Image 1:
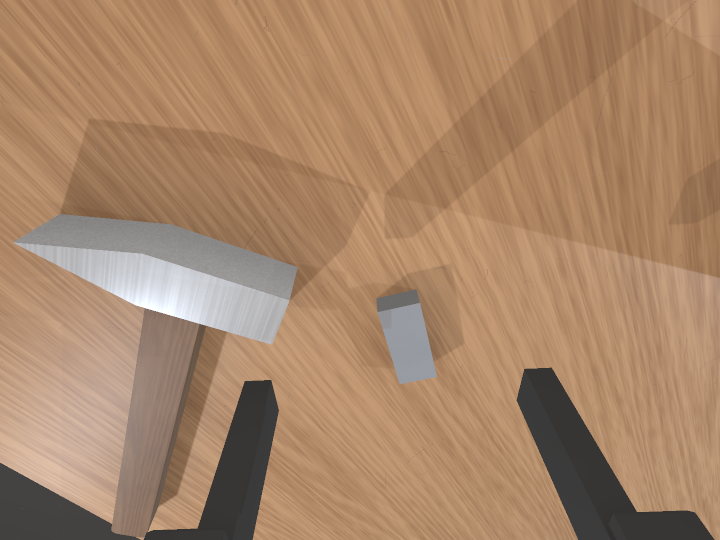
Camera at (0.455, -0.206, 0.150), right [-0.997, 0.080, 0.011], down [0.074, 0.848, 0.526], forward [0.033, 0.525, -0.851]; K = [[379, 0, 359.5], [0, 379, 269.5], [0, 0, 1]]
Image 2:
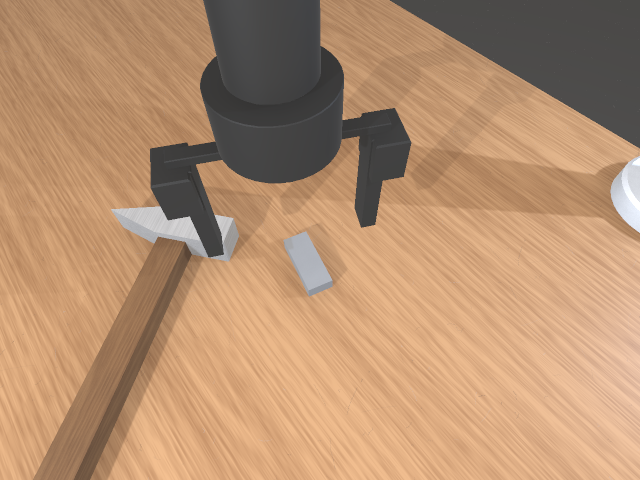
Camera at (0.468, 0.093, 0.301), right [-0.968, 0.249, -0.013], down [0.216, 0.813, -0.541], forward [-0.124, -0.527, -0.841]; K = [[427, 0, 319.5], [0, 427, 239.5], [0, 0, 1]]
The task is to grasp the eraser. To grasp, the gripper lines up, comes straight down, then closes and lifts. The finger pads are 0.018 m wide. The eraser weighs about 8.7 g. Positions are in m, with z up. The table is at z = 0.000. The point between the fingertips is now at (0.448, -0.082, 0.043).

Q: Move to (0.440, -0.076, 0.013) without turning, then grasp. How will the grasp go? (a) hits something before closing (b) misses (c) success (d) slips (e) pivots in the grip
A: b

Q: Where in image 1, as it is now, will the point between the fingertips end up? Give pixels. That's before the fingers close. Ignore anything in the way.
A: (409, 347)

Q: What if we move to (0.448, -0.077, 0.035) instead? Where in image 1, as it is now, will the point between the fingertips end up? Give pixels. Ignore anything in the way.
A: (395, 381)

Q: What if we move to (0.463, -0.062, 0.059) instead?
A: (365, 455)

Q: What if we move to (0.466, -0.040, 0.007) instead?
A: (360, 391)
